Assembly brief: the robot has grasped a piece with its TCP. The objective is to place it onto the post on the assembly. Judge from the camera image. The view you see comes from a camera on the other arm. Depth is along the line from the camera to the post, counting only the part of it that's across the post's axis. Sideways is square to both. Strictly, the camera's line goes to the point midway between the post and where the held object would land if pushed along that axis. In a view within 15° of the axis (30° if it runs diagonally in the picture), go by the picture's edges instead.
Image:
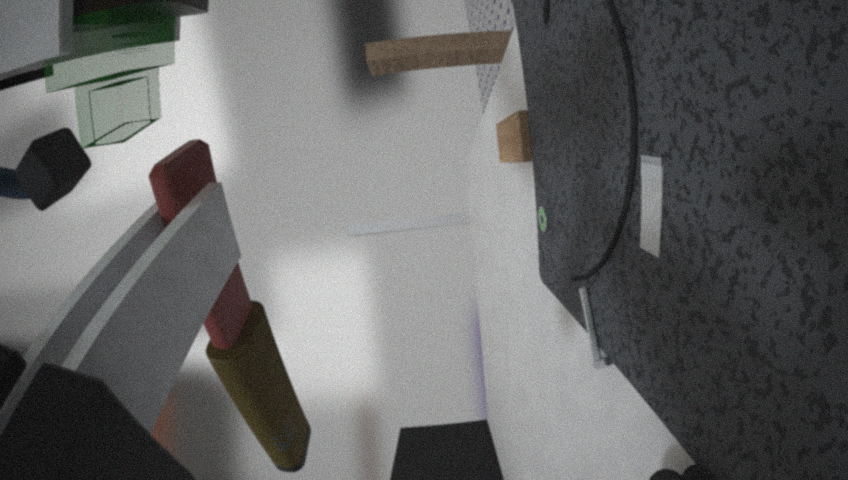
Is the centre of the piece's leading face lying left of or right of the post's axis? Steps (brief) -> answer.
Leading end at (124, 131), post at (178, 151)
Gap along the axis ≈ 8.2 mm
Pushed straight on, it lands at (132, 162)
Its miss has a component of 47.5 px left
Scale that way ≈ 3.87 px/mm
Offset = 47.5 / 3.87 = 12.3 mm
So: left
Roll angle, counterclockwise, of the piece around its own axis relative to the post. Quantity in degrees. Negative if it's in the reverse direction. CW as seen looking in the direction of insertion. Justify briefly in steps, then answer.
Across its leading end, its midline runs from (104, 134) to (145, 128)
Matched to the post, that would run from (108, 132) to (142, 130)
So it's rolled about 17° counterclockwise
So: 17
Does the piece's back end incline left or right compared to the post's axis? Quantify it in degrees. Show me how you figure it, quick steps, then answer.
Leading end at (124, 131)
30 mm back along its center line: (119, 6)
If it were straight, that would be at (105, 9)
The difference has a component of 14.6 px right
At about 4.15 px/mm, that's 14.6 / 4.15 = 3.5 mm
Its back end leans asin(3.5 / 30) = 7° that way, so its leading end points left
So: 7 degrees right
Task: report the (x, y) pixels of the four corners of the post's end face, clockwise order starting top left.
(152, 165), (189, 140), (201, 138), (165, 164)
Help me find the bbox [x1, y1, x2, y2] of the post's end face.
[152, 138, 201, 165]
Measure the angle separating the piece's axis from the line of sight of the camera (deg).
80
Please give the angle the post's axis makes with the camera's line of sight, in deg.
76
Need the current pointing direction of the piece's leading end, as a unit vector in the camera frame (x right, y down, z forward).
[-0.11, 0.87, 0.47]
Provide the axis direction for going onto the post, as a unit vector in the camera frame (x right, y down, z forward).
[-0.02, 0.84, 0.54]
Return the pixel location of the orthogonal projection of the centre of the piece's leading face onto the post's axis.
(171, 119)
